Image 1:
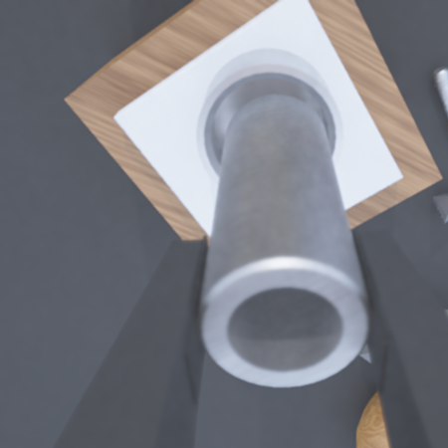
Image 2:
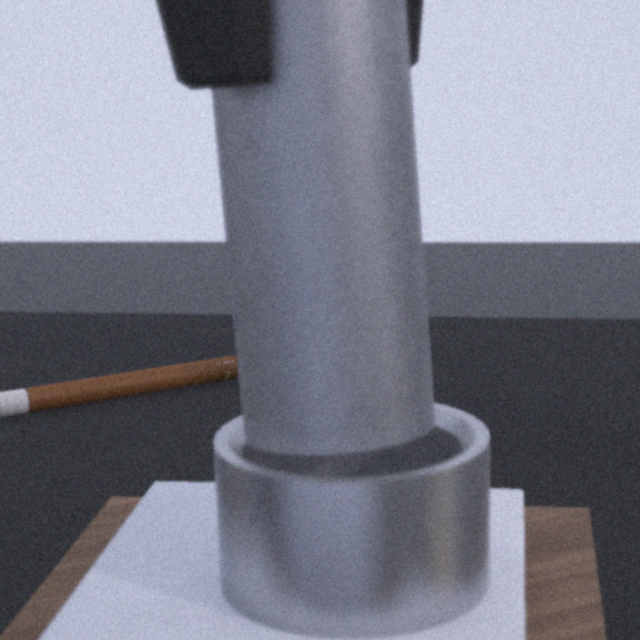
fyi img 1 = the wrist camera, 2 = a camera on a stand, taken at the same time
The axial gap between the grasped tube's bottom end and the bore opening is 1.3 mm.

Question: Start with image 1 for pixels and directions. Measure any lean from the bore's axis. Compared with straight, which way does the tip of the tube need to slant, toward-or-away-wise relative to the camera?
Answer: Away from the camera
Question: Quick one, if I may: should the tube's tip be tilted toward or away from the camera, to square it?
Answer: Away
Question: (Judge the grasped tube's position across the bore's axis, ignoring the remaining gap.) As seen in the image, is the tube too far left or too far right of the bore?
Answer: Too far right
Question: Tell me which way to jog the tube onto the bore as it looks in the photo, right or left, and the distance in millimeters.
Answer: Left, 1.5 millimeters
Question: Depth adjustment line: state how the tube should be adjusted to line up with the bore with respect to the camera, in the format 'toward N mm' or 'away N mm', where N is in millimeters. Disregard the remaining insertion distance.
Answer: toward 1.0 mm
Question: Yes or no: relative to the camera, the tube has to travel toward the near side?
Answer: Yes
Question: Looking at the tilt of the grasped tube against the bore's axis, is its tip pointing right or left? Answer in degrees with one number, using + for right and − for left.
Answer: +1
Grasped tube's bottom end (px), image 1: (276, 145)
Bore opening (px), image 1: (270, 140)
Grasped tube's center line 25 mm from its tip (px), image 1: (278, 187)
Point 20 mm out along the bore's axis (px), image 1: (272, 166)
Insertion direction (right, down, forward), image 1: [-0.05, -0.51, 0.86]
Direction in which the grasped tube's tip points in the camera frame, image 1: [-0.04, -0.58, 0.82]
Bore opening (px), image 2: (351, 435)
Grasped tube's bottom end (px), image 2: (339, 428)
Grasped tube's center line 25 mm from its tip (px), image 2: (326, 266)
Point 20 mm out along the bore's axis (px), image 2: (347, 307)
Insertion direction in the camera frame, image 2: [0.03, 0.97, 0.24]
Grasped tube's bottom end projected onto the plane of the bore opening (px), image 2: (340, 436)
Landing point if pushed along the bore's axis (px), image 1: (276, 143)
